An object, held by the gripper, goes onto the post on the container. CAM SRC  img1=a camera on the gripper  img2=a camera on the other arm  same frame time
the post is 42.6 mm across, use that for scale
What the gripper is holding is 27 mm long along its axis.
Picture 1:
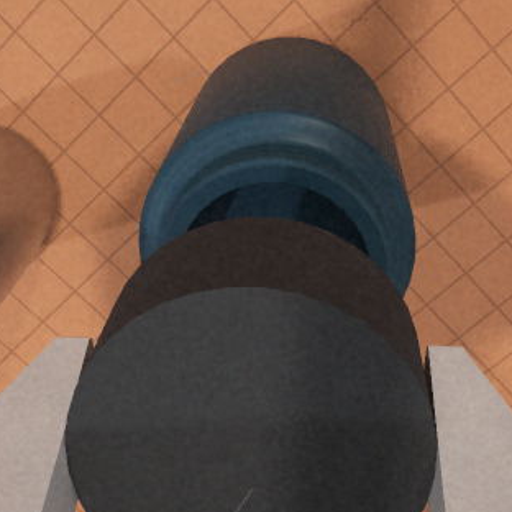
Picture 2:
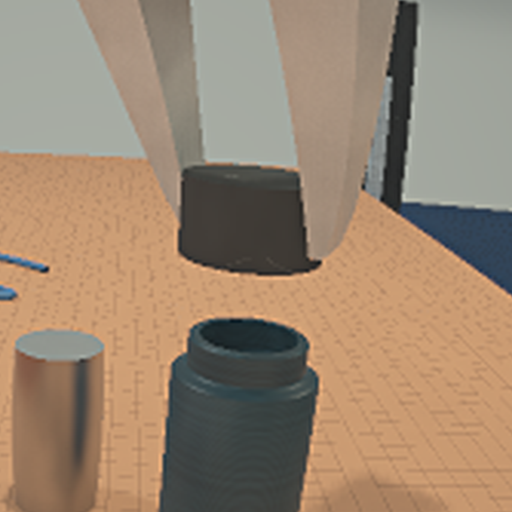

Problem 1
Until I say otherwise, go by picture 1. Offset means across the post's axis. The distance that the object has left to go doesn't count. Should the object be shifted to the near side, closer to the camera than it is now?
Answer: Yes

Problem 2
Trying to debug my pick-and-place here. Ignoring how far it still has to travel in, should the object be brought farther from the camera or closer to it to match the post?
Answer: Closer
